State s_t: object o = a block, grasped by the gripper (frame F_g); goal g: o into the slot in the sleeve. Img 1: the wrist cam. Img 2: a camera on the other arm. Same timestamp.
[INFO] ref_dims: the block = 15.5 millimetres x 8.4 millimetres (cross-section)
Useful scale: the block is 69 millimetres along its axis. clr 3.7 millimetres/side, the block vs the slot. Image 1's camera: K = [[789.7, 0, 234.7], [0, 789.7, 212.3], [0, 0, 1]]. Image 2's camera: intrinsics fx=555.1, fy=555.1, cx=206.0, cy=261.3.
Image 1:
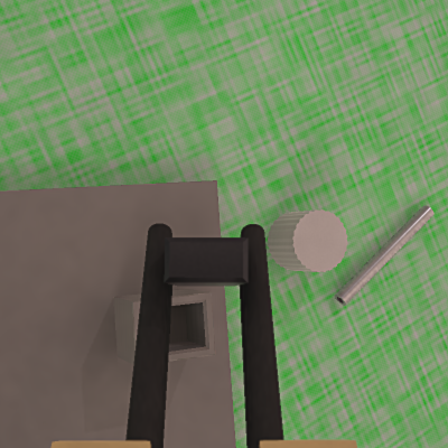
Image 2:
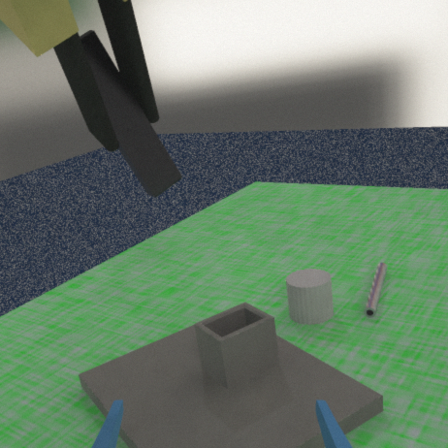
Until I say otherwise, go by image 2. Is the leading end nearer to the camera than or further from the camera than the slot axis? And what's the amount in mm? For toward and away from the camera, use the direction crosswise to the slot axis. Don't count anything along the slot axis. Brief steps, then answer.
Image 2: leading end at (165, 187), slot at (233, 320)
Image 1: leading end at (206, 270), slot at (174, 328)
Let g be the gap along the axis, d the offset away from image 2's camera, and s the offset to the right in image 2
s ≈ -20.2 mm
In image 2 it looks 61.6 mm out along the axis: 0.88 g + 0.47 d + 0.02 s = 61.6
In image 1 it looks -17.3 mm across the axis (down is positive): -0.99 d + 0.1 s = -17.3
Solving: g = 62.2 mm, d = 15.4 mm
Final answer: 15.4 mm further
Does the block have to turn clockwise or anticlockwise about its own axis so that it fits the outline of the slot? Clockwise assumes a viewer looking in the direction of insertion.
Anticlockwise
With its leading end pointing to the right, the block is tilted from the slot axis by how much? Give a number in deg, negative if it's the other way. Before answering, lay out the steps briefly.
Leading end at (165, 187)
50 mm back along its center line: (101, 84)
If it were straight, that would be at (144, 68)
The difference has a component of 44.1 px to the left
At about 2.48 px/mm, that's 44.1 / 2.48 = 17.8 mm
Its rear end leans asin(17.8 / 50) = 21° that way, so its leading end points to the right
Final answer: +21
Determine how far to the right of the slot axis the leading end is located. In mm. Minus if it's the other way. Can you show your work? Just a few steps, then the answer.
Leading end at (165, 187), slot at (233, 320)
Gap along the axis ≈ 62.2 mm
Pushed straight in, it lands at (188, 312)
Its miss has a component of 43.2 px to the left
Scale that way ≈ 2.13 px/mm
Offset = 43.2 / 2.13 = 20.3 mm
Final answer: -20.3
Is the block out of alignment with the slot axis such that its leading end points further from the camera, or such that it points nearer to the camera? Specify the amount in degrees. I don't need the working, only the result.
5° further
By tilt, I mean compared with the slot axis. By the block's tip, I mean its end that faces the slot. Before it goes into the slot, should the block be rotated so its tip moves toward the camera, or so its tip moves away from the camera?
It should be rotated so its tip moves toward the camera.
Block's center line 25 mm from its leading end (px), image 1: (206, 267)
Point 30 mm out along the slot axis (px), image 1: (205, 337)
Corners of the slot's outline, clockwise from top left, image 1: (141, 309), (203, 302), (206, 346), (144, 355)
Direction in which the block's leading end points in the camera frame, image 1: [-0.04, 0.10, 0.99]
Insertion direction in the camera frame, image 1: [-0.40, 0.04, 0.92]
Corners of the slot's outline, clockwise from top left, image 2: (203, 323), (243, 305), (264, 316), (222, 335)
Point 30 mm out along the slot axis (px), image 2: (224, 259)
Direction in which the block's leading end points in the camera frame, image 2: [0.48, 0.76, 0.43]
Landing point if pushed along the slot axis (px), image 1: (140, 265)
